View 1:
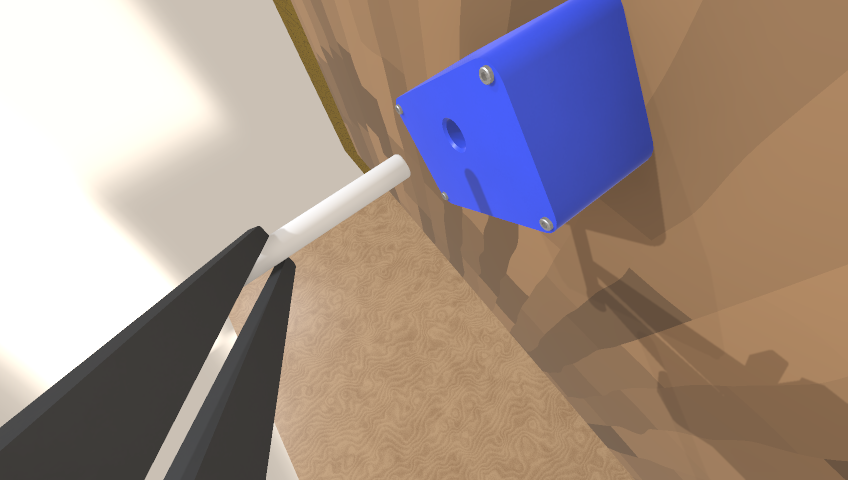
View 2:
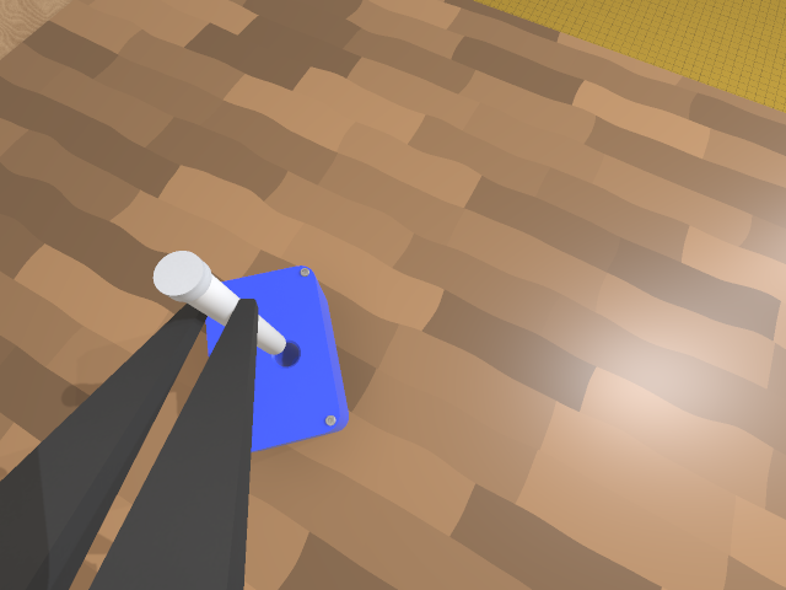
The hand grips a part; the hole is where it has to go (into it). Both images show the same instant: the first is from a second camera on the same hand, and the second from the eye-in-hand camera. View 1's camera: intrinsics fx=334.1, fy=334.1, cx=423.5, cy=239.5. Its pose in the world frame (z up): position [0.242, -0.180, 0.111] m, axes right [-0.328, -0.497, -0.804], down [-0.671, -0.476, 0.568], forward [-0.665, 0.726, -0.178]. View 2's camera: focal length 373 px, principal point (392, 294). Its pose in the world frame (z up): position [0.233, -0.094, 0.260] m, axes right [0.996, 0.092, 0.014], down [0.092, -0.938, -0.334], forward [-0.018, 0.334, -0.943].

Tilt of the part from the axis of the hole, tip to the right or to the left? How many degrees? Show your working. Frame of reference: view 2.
Tip at (275, 344)
50 mm back along its center line: (237, 316)
If it were straight, that would be at (237, 316)
The difference has a component of 0.4 px to the left
At about 2.7 px/mm, that's 0.4 / 2.7 = 0.1 mm
Its back end leans asin(0.1 / 50) = 0° that way
So: 0°

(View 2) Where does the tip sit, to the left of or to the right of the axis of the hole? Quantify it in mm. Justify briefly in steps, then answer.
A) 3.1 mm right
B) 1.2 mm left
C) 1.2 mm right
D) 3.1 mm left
Tip at (275, 344), hole at (286, 354)
Gap along the axis ≈ 25.8 mm
Pushed straight in, it lands at (288, 354)
Its miss has a component of 2.1 px to the right
Scale that way ≈ 1.78 px/mm
Offset = 2.1 / 1.78 = 1.2 mm
So: C
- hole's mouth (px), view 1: (453, 135)
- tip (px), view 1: (403, 164)
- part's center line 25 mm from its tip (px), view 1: (353, 197)
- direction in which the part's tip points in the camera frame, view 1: [0.80, -0.57, 0.17]
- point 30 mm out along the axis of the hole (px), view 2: (270, 342)
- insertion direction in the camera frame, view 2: [-0.01, 0.33, 0.94]
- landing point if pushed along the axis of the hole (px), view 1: (452, 133)
